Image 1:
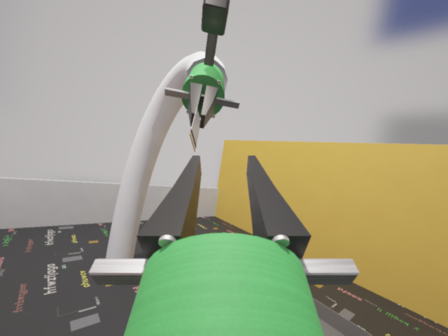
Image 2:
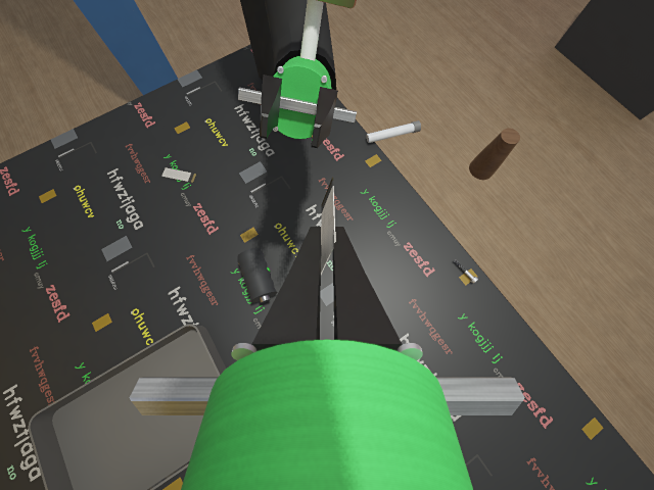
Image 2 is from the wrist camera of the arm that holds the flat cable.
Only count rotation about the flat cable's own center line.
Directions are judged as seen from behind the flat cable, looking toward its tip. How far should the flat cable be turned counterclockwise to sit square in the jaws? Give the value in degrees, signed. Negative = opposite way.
+19.7
